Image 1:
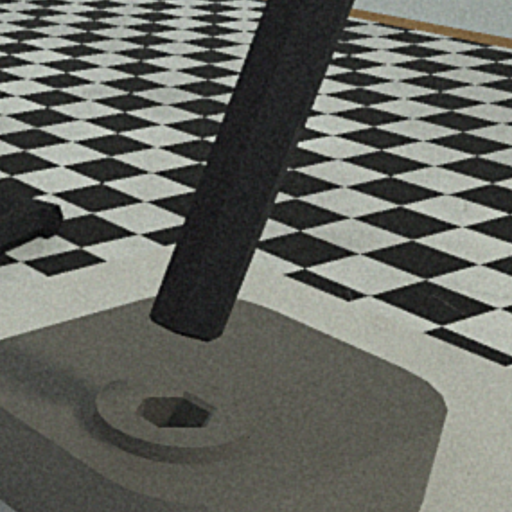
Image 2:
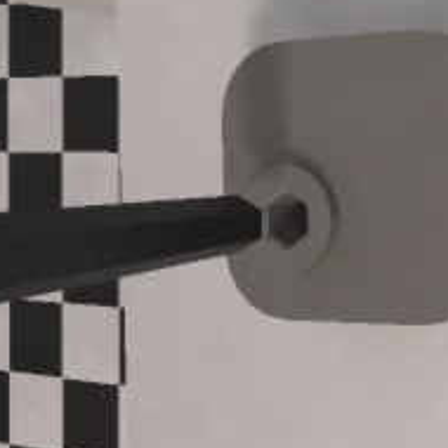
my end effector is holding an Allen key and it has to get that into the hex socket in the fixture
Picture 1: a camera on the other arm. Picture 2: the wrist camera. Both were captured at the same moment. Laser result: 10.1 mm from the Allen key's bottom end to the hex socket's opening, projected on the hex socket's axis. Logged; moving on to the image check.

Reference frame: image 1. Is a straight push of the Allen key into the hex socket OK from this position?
Not yet. Swing the Allen key's rear end 12.2 degrees left and 14.2 degrees to the near side, pivoting on its leading end. Roll it 2.5 degrees counterclockwise, as seen from its rear end. Then guide it straight in.
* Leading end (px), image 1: (183, 330)
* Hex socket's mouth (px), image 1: (172, 408)
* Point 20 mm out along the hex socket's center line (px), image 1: (195, 247)
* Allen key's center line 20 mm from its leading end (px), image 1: (250, 156)
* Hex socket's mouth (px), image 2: (285, 219)
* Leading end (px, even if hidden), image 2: (238, 223)
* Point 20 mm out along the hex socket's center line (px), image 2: (187, 228)
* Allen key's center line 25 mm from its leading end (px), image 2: (150, 236)
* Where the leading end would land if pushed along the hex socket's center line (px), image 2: (284, 219)
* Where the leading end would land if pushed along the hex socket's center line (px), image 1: (172, 408)
